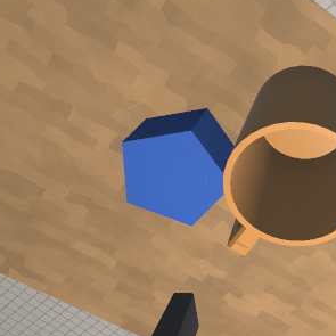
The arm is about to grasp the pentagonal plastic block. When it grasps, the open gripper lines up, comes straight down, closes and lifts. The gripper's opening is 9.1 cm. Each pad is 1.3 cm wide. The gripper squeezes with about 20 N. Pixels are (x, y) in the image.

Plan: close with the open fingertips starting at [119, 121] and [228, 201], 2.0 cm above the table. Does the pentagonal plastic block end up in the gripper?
Yes
